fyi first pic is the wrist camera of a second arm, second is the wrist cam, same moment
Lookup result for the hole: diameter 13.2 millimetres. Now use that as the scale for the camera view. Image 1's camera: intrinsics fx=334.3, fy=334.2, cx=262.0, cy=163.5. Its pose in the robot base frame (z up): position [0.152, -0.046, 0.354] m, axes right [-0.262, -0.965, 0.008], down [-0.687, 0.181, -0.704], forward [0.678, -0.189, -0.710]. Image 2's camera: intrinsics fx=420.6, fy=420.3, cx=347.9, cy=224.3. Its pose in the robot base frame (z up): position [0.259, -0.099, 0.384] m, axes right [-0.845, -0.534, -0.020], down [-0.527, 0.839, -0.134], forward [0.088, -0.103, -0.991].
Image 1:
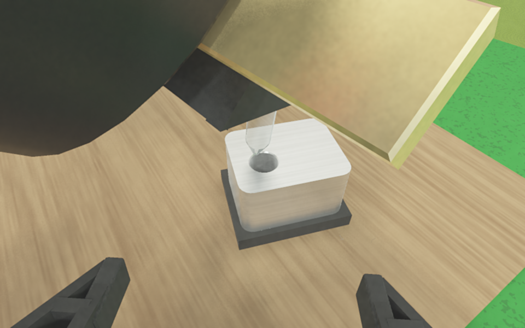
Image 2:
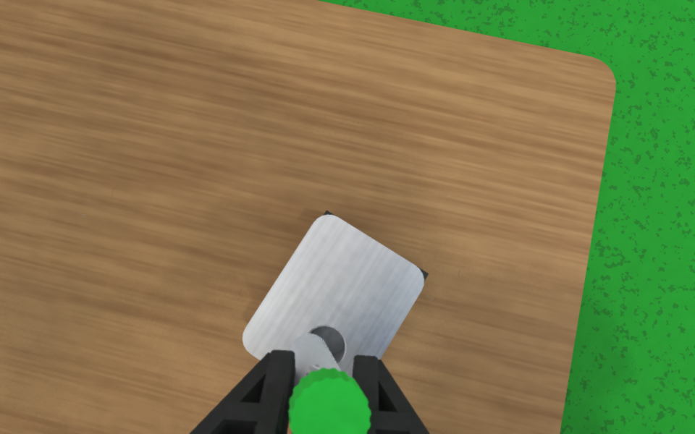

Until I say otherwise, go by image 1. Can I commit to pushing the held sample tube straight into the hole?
No. Swing the held sample tube's tail end 6° to the left and 9° further from the camera, pivoting on its leading end. Move the held sample tube 4 mm to the right and 4 mm nearer to the camera. Then guide it straight in.
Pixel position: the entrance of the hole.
[263, 161]
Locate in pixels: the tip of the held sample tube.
[255, 152]
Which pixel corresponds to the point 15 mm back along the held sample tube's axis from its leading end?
[259, 131]
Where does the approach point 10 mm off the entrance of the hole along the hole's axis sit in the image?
[264, 145]
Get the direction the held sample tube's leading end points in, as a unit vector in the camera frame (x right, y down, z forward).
[-0.11, 0.57, 0.81]
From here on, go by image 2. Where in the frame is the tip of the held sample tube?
[306, 346]
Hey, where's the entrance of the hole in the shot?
[324, 347]
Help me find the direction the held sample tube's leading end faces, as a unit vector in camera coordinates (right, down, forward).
[-0.17, 0.08, 0.98]
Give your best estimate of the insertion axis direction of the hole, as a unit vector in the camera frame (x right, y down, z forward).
[0.02, 0.13, 0.99]
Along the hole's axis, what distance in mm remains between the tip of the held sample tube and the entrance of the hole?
2 mm
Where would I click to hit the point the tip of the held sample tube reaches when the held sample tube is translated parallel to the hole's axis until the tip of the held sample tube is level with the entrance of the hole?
[306, 345]
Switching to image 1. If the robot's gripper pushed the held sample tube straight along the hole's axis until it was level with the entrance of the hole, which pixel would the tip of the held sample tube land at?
[255, 155]
